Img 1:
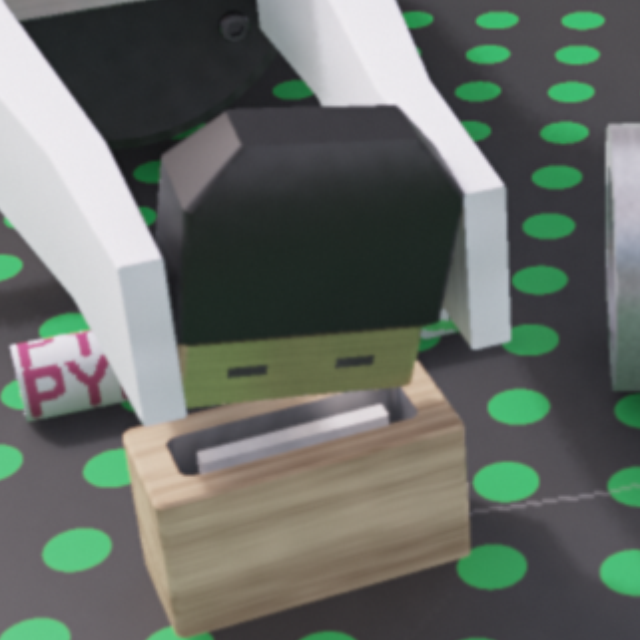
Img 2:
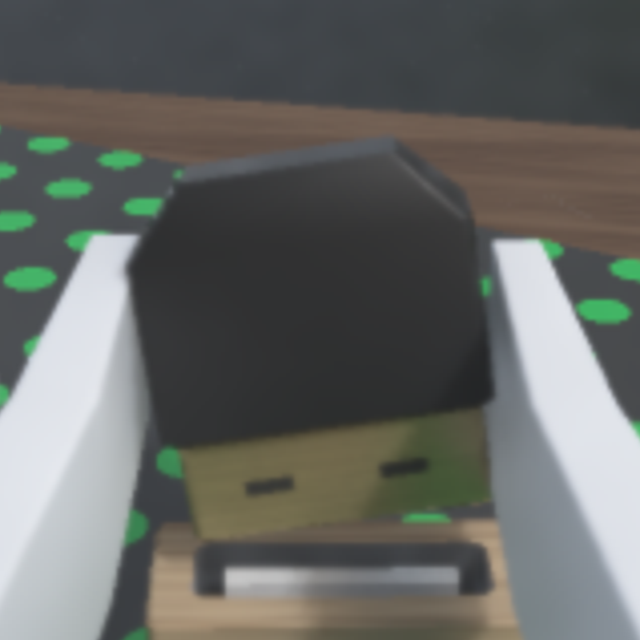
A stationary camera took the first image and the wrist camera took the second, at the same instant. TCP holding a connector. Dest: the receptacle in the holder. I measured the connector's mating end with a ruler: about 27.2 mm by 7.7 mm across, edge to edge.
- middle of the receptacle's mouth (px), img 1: (292, 427)
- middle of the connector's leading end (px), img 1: (287, 376)
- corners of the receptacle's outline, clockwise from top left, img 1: (162, 439), (396, 379), (422, 415), (181, 479)
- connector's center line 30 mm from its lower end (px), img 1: (319, 143)
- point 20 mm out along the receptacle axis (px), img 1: (274, 272)
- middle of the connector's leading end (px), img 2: (344, 504)
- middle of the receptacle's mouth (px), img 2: (342, 568)
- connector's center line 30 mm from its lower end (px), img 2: (292, 183)
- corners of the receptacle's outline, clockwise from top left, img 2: (195, 543), (485, 541), (497, 595), (190, 598)
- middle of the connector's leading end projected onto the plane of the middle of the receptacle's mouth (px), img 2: (342, 567)
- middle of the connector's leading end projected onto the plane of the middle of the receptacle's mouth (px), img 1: (293, 428)
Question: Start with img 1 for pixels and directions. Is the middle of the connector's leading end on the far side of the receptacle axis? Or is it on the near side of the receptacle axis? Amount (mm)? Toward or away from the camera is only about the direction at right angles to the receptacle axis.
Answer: near side, 0.2 mm
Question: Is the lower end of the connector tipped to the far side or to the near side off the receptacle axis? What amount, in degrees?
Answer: far side, 7°
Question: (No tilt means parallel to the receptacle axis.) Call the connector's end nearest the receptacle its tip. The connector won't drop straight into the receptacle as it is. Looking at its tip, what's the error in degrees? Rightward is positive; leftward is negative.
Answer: -11°
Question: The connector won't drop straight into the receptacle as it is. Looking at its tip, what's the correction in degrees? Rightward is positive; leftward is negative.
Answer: +11°
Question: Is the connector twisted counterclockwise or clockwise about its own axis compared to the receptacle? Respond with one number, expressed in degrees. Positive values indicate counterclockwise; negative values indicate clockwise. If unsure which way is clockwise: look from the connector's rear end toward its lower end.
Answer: -2
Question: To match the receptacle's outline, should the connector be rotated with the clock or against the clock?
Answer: against
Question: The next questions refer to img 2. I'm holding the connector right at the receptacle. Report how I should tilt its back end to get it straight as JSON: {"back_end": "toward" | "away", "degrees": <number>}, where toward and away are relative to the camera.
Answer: {"back_end": "toward", "degrees": 9}
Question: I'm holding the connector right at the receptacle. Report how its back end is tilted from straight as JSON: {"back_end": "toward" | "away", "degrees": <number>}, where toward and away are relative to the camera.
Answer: {"back_end": "away", "degrees": 9}
